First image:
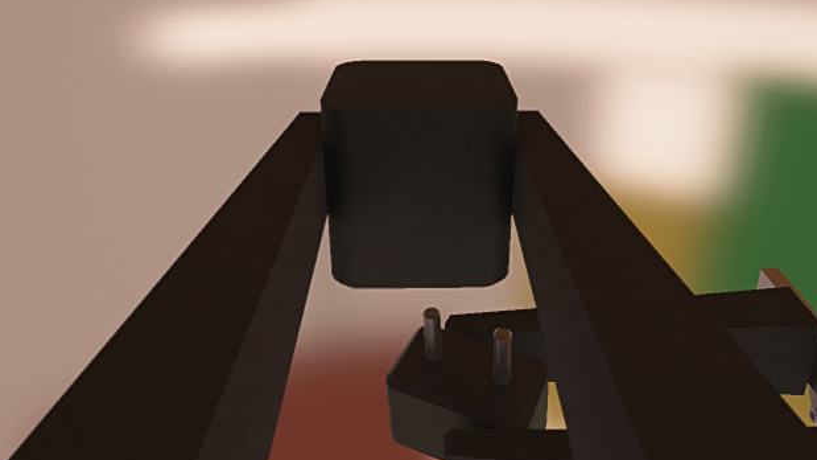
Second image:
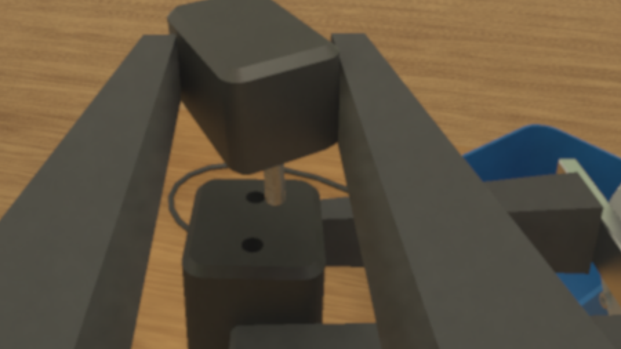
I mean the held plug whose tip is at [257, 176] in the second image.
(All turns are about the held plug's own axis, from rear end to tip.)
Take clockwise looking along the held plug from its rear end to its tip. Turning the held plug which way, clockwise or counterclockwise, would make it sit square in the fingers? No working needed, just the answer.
Clockwise
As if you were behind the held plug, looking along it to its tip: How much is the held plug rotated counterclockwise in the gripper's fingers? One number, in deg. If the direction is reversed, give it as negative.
+24.2
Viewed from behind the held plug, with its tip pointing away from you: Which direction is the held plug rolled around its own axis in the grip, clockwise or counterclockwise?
Counterclockwise
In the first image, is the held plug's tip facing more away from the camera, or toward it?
Toward
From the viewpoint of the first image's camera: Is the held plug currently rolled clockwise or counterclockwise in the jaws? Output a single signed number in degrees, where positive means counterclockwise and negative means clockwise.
-24.2
